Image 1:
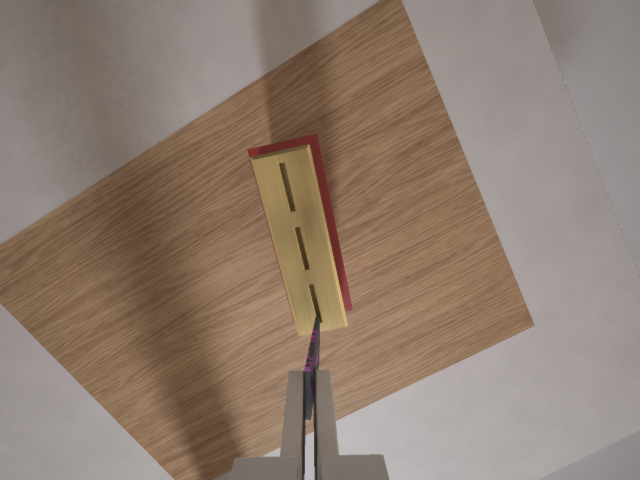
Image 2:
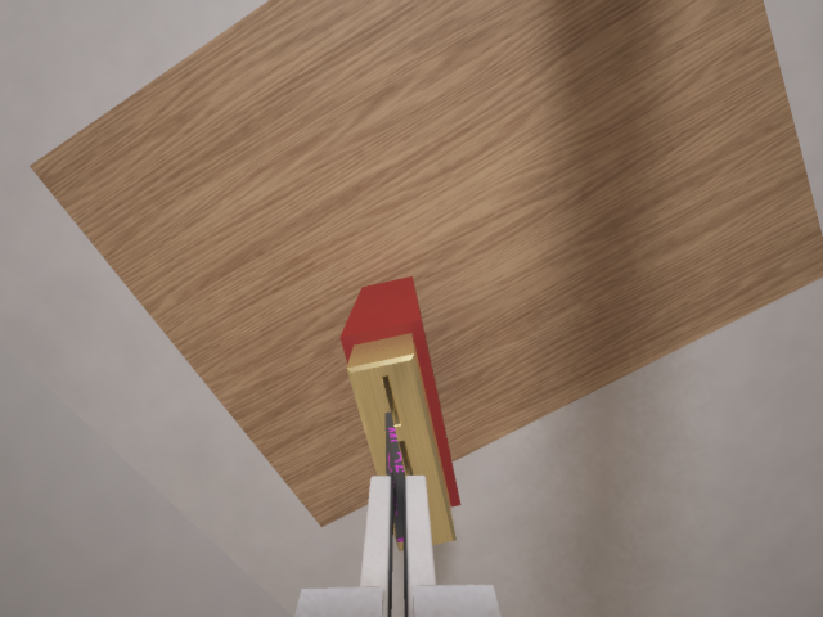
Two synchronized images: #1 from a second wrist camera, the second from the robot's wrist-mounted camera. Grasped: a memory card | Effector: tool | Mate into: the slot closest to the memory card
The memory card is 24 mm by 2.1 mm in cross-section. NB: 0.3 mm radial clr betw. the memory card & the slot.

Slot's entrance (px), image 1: (315, 304)
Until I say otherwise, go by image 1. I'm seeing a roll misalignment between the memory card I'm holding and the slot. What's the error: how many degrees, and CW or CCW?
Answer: 12.7° CW
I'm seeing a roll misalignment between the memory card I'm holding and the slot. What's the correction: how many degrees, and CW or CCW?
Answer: 12.7° CCW
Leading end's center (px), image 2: (388, 441)
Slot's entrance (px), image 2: (391, 401)
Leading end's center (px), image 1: (317, 339)
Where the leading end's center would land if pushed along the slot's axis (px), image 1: (316, 306)
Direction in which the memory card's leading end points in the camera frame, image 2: [-0.16, -0.24, 0.96]
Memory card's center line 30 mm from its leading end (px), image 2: (399, 502)
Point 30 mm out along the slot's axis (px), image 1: (316, 335)
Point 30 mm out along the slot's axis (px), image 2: (389, 443)
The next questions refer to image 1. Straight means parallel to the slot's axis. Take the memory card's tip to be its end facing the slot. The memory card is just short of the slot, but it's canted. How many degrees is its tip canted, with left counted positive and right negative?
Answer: -7.7°
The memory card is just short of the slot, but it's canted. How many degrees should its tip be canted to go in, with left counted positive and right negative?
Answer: +7.7°
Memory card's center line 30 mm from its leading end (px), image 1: (308, 390)
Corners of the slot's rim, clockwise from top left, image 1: (308, 285), (313, 284), (322, 322), (317, 323)
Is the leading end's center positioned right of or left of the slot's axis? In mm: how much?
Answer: 0 mm
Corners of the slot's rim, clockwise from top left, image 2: (381, 377), (387, 376), (400, 424), (394, 426)
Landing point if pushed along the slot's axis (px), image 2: (390, 398)
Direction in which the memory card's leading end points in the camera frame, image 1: [0.10, -0.29, 0.95]
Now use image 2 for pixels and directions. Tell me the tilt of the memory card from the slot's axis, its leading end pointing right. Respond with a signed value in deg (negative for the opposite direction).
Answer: -7.5
